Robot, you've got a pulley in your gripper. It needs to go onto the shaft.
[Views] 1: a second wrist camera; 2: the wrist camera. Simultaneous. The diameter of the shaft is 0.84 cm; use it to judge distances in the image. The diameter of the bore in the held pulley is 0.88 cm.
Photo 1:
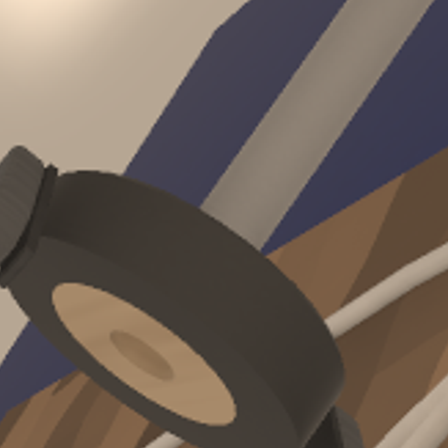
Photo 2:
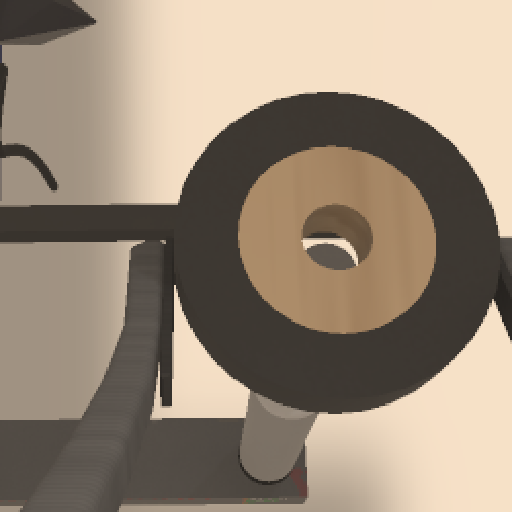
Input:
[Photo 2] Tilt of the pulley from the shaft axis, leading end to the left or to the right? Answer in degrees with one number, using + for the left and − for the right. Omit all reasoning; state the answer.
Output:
+2
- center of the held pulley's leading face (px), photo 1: (191, 288)
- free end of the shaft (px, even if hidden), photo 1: (204, 264)
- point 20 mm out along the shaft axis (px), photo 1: (106, 404)
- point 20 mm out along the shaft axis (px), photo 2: (344, 214)
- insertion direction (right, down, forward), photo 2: [0.02, 0.38, 0.93]
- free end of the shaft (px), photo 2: (326, 271)
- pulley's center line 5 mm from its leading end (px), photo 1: (166, 322)
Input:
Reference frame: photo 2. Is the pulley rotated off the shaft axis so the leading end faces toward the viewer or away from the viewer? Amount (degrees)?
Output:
1° away
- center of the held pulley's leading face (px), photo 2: (325, 262)
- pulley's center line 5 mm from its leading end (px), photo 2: (331, 250)
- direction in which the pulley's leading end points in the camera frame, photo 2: [-0.02, 0.36, 0.93]
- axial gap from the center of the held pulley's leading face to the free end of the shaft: 3.2 mm
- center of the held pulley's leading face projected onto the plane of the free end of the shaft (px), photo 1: (207, 267)
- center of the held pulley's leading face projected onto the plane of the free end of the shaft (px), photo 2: (323, 271)
